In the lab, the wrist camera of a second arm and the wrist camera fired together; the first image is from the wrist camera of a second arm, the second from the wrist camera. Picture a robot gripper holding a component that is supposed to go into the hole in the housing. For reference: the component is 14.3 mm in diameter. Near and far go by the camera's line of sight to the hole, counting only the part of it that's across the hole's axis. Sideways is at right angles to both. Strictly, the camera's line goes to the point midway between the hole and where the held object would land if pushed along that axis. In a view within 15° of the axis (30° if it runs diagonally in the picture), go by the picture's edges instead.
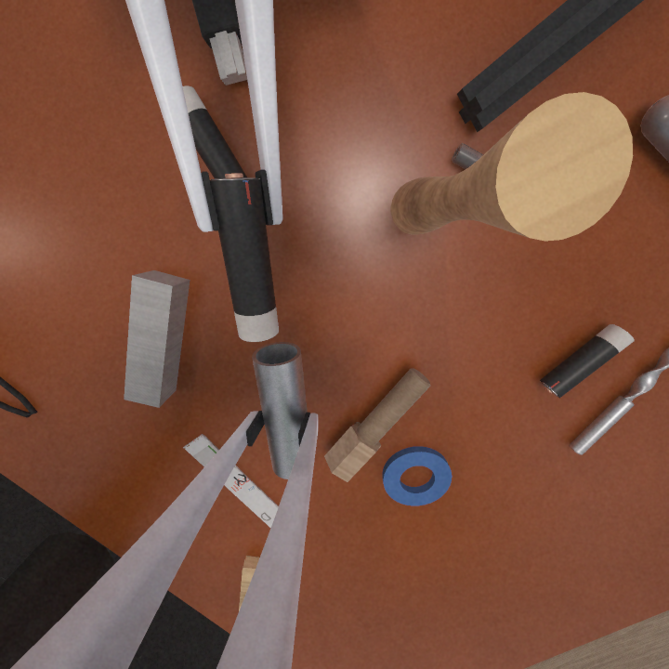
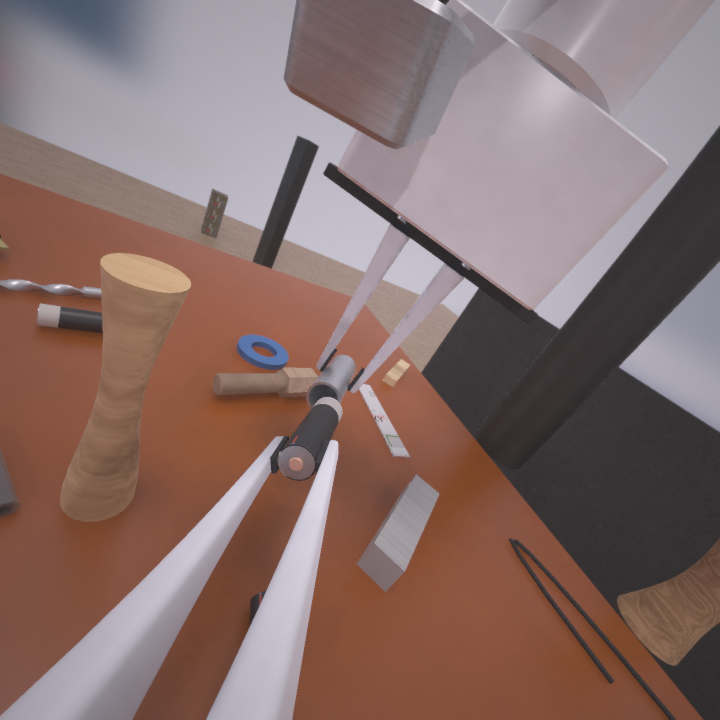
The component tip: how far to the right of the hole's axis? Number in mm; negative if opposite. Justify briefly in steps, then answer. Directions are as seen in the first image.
Leading end at (259, 333), hole at (276, 353)
Gap along the axis ≈ 8.6 mm
Pushed straight in, it lands at (262, 353)
Its miss has a component of 14.0 px to the left
Scale that way ≈ 2.74 px/mm
Offset = 14.0 / 2.74 = 5.1 mm
Answer: -5.1

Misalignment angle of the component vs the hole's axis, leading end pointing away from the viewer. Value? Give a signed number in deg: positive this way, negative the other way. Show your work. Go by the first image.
If it were straight, the component would be seen about 66° from end-on
It's seen about 63° from end-on
Its rear end leans 66 - 63 = 3° toward the viewer, so its leading end points away from the viewer
Answer: 3

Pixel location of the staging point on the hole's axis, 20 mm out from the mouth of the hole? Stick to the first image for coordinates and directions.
(269, 302)

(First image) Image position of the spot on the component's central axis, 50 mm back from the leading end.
(234, 178)

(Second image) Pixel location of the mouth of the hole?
(323, 398)

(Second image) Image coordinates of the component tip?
(328, 410)

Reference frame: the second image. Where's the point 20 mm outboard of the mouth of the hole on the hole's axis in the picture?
(312, 414)

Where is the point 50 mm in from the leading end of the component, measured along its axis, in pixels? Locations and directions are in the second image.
(296, 463)

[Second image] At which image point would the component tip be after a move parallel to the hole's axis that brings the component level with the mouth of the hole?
(332, 403)
